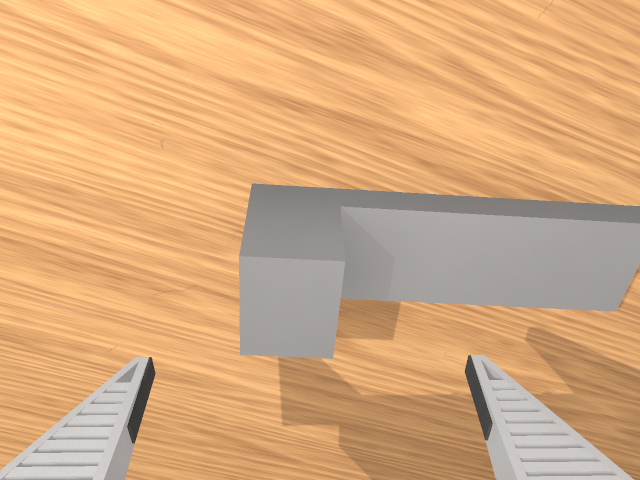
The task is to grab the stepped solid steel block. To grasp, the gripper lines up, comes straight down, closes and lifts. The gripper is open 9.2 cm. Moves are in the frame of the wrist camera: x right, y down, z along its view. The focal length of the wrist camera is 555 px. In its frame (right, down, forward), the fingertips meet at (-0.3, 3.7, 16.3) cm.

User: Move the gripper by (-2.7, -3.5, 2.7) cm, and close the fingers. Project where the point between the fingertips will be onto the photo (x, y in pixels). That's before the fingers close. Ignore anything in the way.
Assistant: (234, 245)

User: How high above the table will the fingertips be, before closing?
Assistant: 2.2 cm

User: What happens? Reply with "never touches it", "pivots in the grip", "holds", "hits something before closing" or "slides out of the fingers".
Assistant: holds
